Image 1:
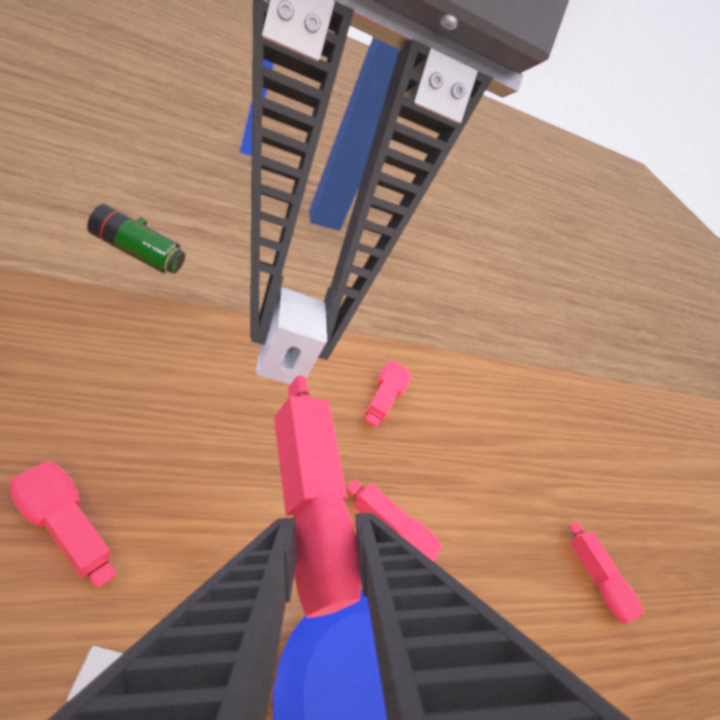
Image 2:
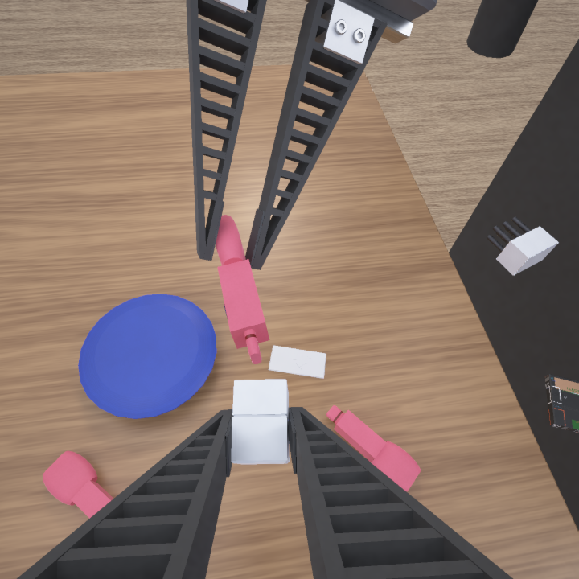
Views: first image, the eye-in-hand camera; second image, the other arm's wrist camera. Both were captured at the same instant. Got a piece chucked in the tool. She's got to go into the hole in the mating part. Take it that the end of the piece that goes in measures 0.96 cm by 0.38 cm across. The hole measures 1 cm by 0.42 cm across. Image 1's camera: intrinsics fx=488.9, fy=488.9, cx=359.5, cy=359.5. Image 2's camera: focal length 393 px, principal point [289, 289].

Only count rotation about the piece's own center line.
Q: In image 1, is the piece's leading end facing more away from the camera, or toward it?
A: away
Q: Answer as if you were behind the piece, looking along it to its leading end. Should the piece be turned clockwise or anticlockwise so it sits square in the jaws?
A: anticlockwise
